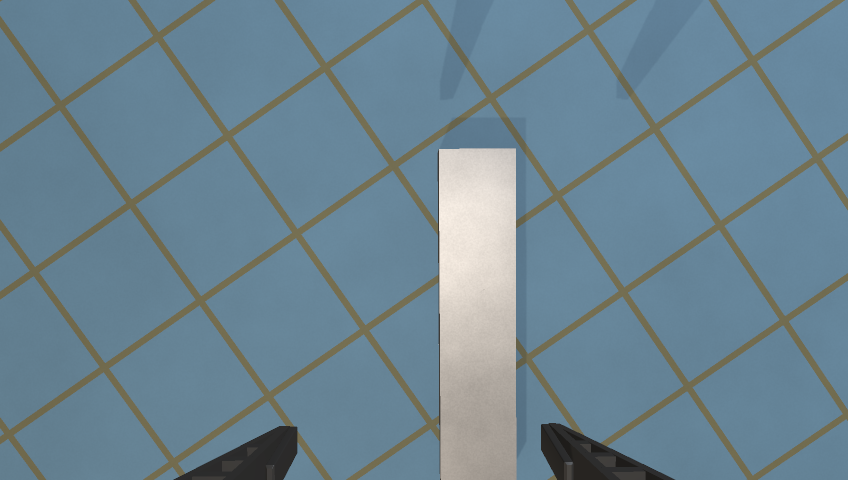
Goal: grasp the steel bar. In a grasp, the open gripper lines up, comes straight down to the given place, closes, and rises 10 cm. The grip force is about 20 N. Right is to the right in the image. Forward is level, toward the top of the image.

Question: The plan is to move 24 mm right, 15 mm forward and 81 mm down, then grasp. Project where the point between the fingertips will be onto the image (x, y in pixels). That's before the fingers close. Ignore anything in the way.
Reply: (477, 324)

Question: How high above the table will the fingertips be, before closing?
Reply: 19 mm

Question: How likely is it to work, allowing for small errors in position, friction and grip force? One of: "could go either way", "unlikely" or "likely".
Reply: unlikely
